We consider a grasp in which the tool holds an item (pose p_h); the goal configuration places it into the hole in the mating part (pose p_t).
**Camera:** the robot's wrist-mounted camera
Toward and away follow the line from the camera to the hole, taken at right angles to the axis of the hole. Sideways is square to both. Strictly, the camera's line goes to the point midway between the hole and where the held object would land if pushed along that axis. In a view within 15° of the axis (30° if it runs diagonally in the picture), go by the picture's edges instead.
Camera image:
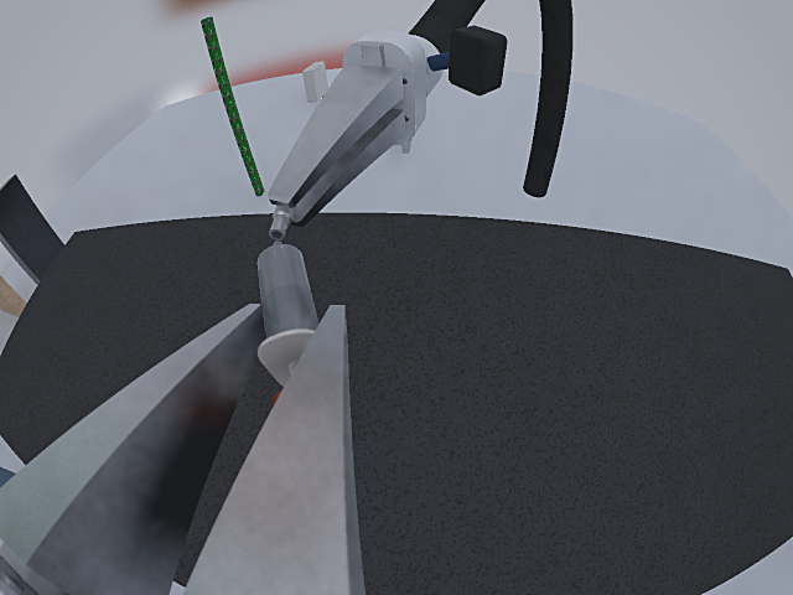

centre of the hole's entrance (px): [276, 234]
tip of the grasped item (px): [277, 244]
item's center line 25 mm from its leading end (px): [283, 279]
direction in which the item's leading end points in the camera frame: [-0.34, -0.77, 0.55]
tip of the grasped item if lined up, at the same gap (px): [274, 240]
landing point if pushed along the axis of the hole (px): [279, 238]
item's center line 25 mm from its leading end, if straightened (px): [265, 283]

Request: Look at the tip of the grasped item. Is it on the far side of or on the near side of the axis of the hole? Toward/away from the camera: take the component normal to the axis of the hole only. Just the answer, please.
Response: far side

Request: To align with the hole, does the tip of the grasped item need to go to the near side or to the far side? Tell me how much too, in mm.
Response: near side, 2.0 mm

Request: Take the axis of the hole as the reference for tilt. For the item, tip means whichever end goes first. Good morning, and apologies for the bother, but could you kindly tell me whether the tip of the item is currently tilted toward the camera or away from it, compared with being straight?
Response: Away

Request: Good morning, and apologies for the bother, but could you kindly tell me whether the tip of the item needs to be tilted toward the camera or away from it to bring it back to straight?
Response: Toward

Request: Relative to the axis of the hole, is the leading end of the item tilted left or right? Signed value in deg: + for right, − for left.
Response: -17
